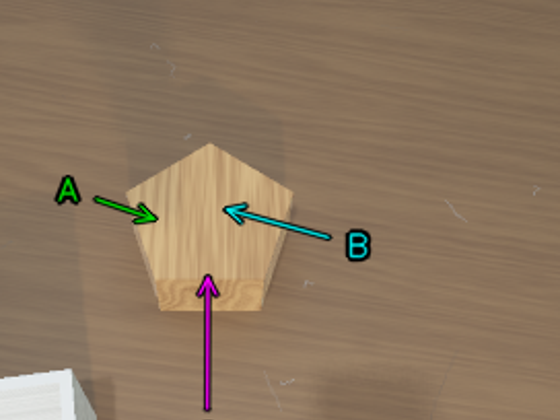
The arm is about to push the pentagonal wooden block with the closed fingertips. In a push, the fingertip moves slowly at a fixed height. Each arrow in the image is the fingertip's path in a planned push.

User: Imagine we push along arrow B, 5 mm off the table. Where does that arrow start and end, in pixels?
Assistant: From (328, 237) to (227, 209)

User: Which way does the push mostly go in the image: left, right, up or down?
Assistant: left

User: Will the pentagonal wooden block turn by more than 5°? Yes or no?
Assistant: Yes
